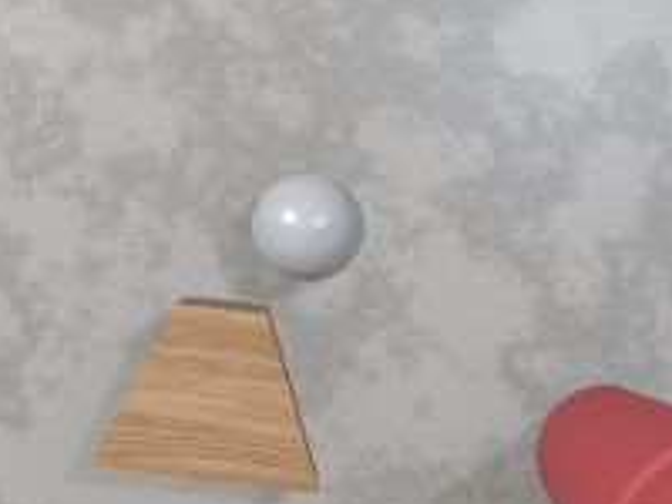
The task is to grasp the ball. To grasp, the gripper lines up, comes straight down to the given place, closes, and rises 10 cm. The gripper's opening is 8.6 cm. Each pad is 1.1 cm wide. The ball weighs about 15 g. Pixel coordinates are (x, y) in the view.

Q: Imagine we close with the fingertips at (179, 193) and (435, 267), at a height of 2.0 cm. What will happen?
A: It's held firmly, and lifts cleanly.
